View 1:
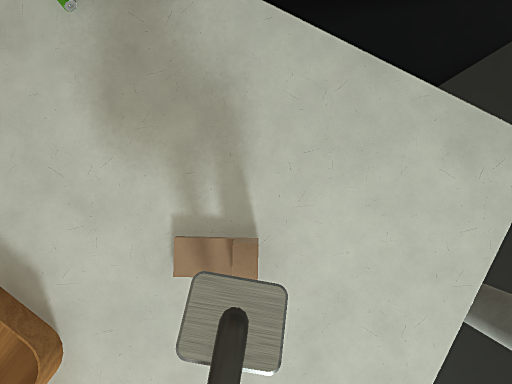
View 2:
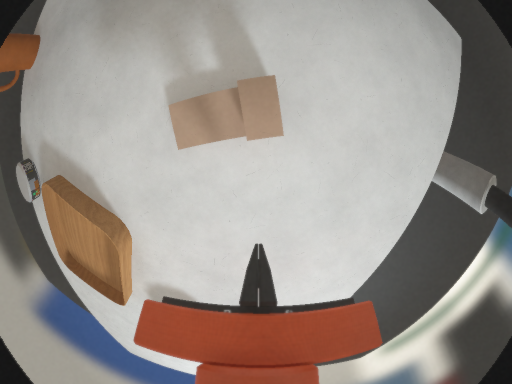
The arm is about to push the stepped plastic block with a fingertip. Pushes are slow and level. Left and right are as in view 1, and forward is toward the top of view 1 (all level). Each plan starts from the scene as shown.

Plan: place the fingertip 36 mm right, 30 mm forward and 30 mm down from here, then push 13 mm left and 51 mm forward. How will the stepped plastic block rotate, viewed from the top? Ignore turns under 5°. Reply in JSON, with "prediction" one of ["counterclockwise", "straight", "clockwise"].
{"prediction": "counterclockwise"}

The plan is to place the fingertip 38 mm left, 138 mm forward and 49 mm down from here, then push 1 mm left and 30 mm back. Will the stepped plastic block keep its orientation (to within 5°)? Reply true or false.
false

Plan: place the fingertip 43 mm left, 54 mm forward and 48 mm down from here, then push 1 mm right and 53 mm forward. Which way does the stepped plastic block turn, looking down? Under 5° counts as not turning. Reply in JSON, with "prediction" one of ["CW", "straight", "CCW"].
{"prediction": "CW"}

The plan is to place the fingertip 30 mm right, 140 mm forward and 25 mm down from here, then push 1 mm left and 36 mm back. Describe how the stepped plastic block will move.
It slides, and turns clockwise by about 25° (seen from above).

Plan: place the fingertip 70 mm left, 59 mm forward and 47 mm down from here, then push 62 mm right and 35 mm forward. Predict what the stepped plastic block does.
It slides, and turns clockwise by about 25° (seen from above).

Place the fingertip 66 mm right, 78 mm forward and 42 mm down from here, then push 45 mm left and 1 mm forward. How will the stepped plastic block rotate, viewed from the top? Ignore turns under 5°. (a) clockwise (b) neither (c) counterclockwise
a

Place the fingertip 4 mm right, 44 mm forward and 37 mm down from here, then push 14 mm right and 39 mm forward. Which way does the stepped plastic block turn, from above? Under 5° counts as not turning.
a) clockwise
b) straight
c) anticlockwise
c

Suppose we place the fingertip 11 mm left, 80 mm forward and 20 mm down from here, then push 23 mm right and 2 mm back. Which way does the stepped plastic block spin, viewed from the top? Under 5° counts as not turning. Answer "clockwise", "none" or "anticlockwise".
anticlockwise

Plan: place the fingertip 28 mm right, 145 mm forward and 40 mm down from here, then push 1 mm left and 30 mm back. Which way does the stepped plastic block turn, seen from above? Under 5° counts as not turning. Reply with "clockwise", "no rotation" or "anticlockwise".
clockwise
